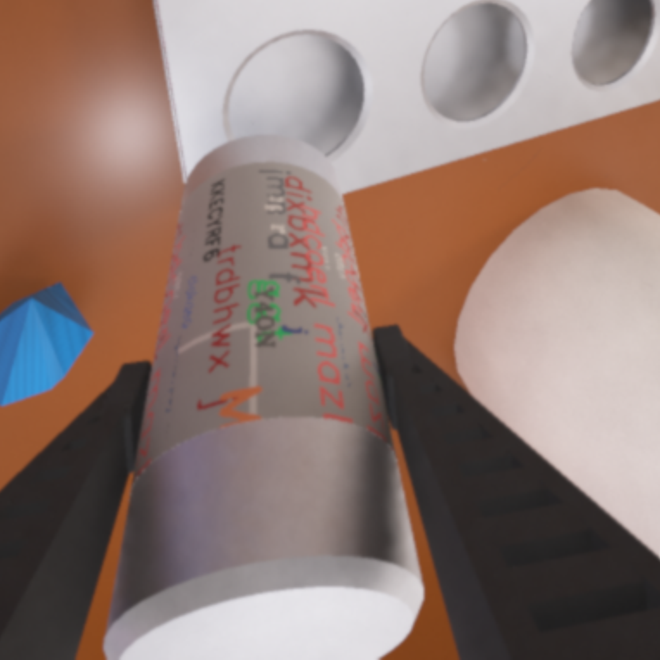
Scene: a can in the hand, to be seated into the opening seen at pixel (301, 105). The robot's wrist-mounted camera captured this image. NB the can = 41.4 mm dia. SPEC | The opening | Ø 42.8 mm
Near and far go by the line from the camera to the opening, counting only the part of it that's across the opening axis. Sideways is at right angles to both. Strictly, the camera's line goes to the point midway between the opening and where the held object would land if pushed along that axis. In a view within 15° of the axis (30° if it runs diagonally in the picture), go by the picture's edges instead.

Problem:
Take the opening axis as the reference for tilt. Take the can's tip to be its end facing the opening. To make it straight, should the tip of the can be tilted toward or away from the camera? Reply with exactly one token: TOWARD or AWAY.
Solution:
AWAY

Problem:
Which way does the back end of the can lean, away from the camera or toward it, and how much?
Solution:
Away from the camera, 2 degrees.

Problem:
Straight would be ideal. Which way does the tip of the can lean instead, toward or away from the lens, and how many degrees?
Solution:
Toward the lens, 2°

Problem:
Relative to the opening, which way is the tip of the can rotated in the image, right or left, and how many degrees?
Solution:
Right, 17 degrees

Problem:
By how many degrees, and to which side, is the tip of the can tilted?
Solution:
17° to the right

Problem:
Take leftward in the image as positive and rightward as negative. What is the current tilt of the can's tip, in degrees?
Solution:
-17°

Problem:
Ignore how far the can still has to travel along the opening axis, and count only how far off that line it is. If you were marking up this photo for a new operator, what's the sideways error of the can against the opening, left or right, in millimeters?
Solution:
Left, 21.8 mm

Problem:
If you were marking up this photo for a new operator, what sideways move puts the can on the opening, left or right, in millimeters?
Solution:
Right, 21.8 mm

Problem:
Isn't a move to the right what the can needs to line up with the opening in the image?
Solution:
Yes

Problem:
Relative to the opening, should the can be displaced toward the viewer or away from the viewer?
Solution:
Toward the viewer
